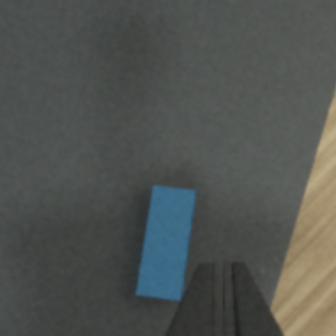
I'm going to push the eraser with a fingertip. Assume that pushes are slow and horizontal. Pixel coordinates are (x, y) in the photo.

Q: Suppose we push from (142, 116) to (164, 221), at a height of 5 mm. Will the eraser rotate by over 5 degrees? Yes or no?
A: No
